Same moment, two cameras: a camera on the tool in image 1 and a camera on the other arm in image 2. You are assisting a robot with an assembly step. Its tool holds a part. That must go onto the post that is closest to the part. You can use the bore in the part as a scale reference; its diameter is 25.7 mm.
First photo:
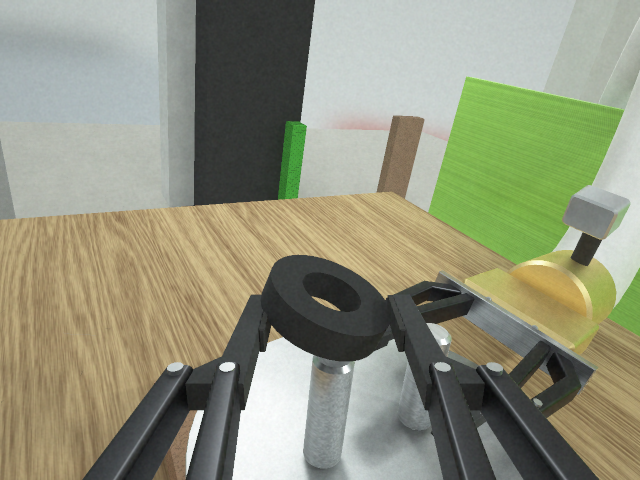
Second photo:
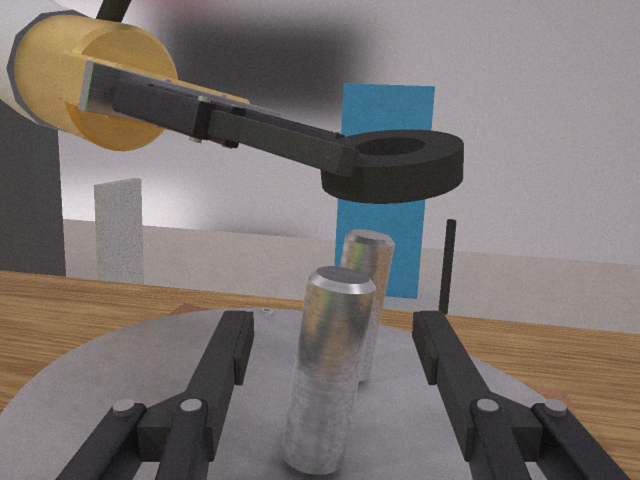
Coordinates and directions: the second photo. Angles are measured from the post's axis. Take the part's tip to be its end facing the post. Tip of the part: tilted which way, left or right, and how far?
12.3° to the right

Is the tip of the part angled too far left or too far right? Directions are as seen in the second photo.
Too far right

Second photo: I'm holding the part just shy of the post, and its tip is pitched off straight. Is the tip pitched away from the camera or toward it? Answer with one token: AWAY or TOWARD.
AWAY

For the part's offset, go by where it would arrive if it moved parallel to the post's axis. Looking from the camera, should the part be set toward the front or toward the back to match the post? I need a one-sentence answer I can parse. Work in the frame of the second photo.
It should be set toward the front.

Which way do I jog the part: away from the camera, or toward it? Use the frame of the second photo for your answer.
toward

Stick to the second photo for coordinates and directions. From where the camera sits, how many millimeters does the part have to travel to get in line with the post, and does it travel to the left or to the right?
3.8 mm, to the left
